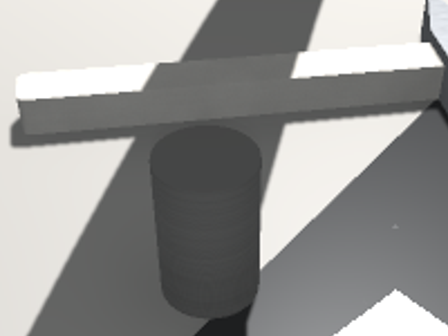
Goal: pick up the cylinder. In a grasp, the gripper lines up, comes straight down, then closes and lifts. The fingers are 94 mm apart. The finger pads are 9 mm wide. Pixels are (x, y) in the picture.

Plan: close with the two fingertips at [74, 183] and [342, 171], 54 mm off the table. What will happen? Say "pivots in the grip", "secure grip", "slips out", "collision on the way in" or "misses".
secure grip
